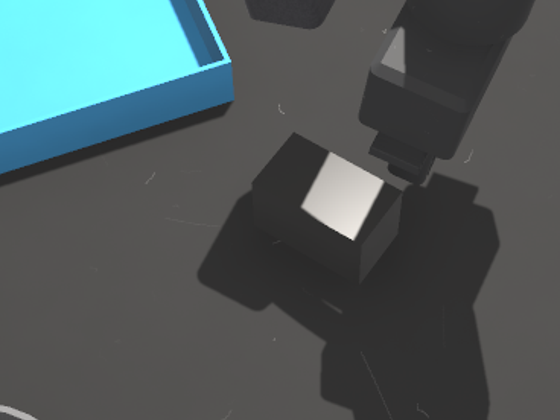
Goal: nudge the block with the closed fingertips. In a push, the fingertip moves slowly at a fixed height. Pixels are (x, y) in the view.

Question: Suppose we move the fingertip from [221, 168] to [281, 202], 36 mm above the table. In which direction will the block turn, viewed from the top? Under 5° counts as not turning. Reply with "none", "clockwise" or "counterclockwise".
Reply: counterclockwise
